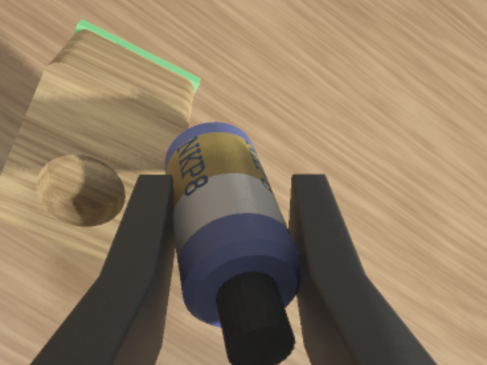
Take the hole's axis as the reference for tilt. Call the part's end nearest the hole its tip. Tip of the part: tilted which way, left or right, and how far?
11.3° to the left

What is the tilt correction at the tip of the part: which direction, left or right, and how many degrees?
Right, 11.3°

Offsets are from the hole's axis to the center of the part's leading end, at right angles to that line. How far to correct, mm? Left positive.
32.6 mm

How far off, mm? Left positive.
-32.6 mm

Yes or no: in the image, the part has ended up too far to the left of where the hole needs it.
No

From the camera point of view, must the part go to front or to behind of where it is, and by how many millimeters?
To behind, 30.6 mm

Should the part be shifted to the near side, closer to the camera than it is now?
No
